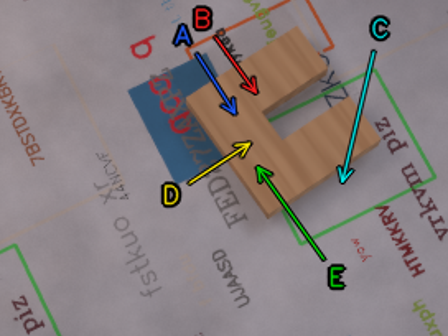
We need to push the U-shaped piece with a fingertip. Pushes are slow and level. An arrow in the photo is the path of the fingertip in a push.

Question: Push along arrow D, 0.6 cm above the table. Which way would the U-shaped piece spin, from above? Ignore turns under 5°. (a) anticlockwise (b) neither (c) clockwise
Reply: b
